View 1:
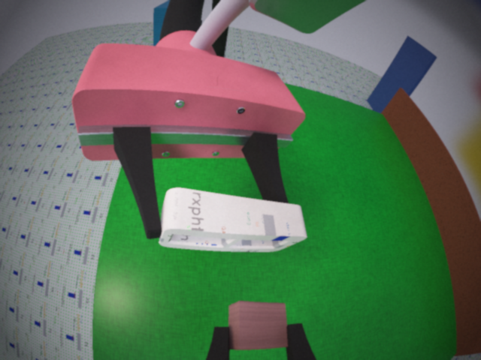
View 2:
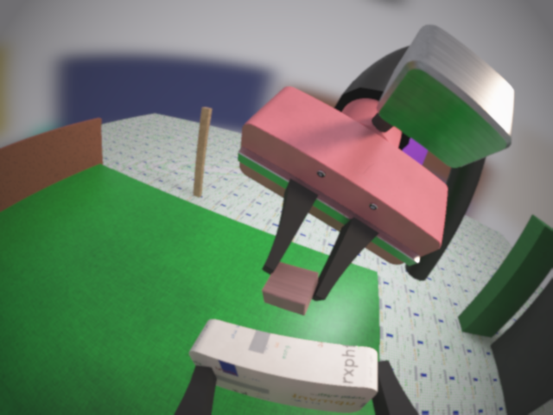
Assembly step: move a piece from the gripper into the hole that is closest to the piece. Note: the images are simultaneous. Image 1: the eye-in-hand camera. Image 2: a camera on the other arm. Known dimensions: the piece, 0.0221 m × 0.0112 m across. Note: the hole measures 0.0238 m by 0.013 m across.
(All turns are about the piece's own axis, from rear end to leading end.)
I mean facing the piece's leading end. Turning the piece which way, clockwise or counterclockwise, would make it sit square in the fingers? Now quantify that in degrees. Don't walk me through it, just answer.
Clockwise, 25.1 deg

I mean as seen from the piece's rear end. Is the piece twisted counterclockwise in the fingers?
No
